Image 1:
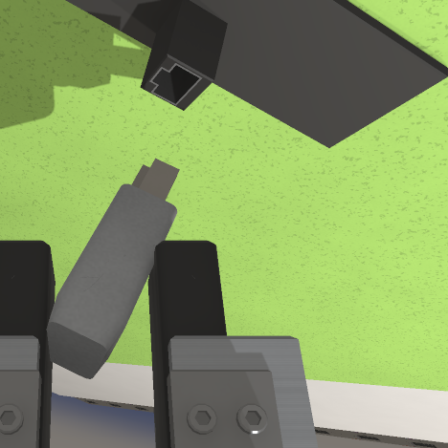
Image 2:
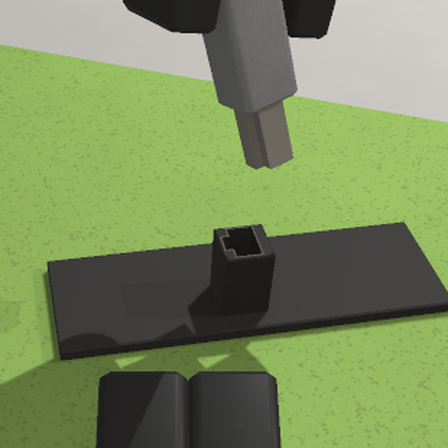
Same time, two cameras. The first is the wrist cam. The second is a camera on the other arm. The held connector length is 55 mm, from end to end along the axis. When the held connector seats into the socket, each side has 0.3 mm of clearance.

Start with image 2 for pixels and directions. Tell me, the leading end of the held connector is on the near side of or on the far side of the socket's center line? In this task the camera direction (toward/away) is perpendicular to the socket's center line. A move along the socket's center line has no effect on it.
Near side

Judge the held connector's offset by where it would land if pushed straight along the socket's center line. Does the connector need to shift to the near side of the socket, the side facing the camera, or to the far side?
far

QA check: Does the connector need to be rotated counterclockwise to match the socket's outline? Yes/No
No

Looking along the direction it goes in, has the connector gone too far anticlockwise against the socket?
Yes

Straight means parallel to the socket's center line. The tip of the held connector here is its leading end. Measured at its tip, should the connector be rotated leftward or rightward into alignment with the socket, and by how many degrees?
Leftward, 18°

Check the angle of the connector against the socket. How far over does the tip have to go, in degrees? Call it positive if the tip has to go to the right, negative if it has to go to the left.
-18°

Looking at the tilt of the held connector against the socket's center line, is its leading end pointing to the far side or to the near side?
Near side

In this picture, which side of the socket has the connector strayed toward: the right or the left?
It has strayed toward the right.

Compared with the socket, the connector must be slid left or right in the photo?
Left
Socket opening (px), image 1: (175,85)
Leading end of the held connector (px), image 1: (160,180)
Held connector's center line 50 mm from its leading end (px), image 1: (82,330)
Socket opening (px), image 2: (244,241)
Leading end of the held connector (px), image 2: (270,159)
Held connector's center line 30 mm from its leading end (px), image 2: (243,31)
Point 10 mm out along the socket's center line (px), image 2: (247,210)
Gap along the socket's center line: 26.7 mm
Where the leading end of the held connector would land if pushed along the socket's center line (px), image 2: (259,246)
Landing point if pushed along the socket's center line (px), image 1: (181,97)

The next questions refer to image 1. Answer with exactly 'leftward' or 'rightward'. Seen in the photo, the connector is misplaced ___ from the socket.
rightward

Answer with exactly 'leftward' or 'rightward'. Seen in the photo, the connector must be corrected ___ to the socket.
leftward
